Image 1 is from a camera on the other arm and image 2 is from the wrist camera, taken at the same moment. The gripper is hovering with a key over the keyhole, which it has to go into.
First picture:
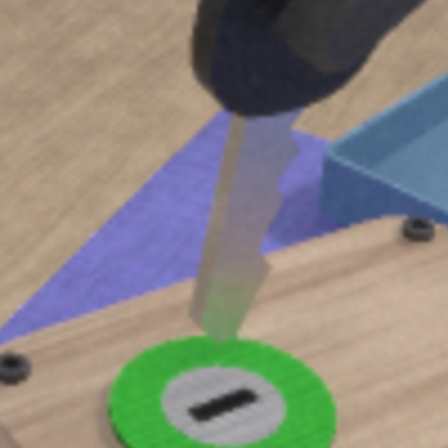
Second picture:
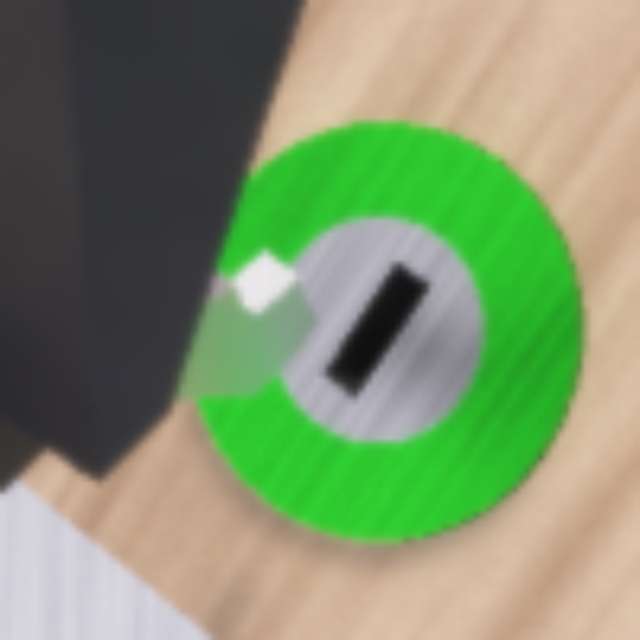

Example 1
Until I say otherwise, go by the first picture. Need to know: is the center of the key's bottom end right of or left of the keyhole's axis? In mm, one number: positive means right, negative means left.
-1.3
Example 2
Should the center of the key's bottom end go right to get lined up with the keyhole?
Yes
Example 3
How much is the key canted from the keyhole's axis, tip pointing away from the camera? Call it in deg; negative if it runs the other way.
4
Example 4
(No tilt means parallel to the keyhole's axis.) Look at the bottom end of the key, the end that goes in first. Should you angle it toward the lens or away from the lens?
toward
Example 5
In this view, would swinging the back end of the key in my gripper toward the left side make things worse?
No
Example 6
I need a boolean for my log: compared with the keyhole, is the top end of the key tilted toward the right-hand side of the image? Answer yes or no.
yes
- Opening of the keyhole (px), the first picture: (223, 405)
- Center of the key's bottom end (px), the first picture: (220, 332)
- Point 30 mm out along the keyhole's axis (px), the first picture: (248, 188)
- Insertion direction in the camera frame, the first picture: [-0.09, 0.68, 0.72]
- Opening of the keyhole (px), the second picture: (376, 330)
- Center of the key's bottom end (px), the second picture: (291, 326)
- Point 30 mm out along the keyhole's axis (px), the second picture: (167, 306)
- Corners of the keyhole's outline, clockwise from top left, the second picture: (396, 259), (432, 285), (356, 400), (321, 373)
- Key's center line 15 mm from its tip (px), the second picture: (209, 323)
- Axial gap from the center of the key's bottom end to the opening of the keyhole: 10.4 mm
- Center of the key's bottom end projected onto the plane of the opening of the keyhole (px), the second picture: (357, 333)
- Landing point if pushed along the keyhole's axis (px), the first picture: (212, 403)
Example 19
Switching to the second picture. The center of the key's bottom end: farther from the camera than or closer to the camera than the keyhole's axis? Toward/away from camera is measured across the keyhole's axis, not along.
Farther
